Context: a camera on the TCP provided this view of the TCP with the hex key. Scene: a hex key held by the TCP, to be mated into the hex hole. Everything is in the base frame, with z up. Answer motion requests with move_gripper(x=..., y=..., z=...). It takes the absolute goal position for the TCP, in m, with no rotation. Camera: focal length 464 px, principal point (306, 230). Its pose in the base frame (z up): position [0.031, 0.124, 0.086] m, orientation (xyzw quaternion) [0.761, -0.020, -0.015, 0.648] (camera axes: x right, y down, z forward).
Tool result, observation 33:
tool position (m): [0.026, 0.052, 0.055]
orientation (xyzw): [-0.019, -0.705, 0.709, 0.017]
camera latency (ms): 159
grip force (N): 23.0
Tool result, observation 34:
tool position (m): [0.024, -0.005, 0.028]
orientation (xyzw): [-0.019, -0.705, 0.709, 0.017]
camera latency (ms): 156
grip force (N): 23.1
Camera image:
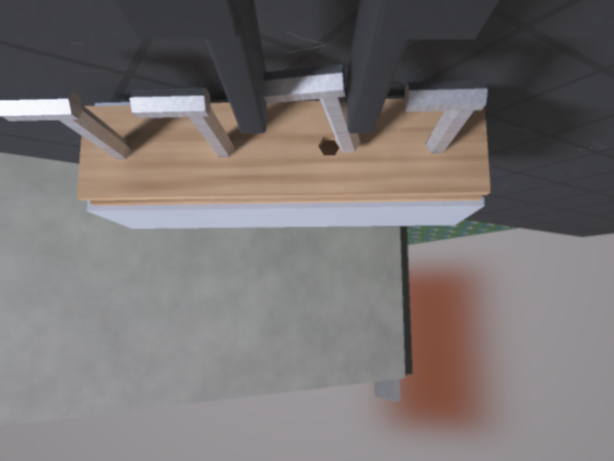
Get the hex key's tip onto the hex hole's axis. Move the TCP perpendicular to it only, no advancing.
move_gripper(x=0.017, y=-0.005, z=0.028)
